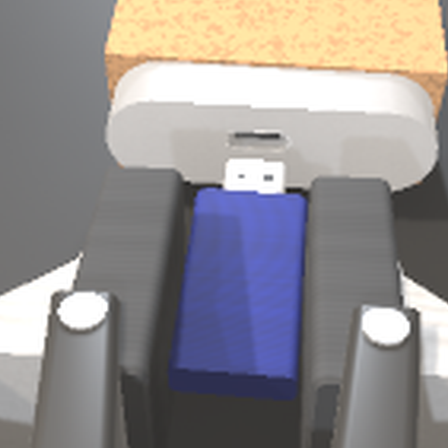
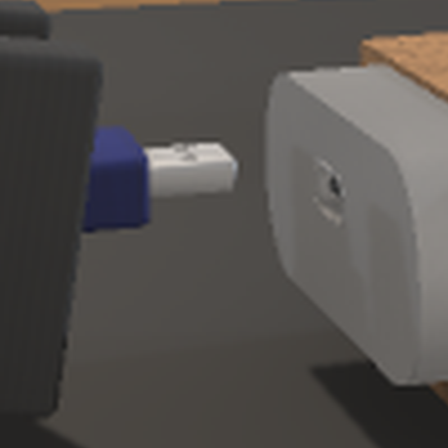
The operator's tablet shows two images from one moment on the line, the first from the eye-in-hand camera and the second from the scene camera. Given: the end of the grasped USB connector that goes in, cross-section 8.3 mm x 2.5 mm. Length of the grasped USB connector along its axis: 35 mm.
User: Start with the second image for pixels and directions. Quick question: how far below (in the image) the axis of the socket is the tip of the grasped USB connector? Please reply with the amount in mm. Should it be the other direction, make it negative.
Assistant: -2.7
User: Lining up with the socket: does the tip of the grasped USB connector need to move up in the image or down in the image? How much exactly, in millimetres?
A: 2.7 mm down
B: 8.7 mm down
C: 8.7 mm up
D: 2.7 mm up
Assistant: A
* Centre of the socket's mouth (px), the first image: [257, 140]
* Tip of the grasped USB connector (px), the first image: [256, 165]
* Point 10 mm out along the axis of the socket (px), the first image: [254, 190]
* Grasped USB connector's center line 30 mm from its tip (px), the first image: [236, 348]
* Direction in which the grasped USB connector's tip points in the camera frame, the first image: [0.08, -0.78, 0.62]
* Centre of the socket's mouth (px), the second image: [328, 192]
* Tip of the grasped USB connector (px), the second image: [227, 165]
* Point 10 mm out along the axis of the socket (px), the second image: [202, 205]
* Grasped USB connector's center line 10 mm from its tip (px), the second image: [98, 178]
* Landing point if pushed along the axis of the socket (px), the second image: [328, 155]
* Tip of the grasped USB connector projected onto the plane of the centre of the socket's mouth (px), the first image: [259, 126]
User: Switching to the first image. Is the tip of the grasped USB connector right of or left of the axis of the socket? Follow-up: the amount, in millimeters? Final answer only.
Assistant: Right, 0.1 mm
